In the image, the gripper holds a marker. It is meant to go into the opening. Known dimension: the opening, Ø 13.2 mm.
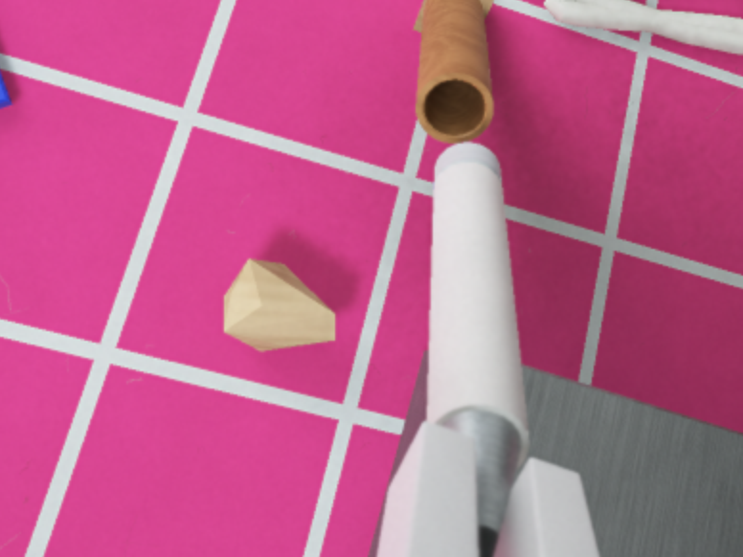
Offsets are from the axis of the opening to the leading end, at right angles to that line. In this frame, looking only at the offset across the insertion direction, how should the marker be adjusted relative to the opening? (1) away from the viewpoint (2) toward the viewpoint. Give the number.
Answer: 2
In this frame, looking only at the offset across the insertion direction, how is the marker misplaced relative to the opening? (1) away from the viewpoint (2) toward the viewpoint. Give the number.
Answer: 1
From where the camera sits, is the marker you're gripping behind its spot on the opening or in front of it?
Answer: Behind
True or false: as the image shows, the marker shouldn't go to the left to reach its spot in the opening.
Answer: False
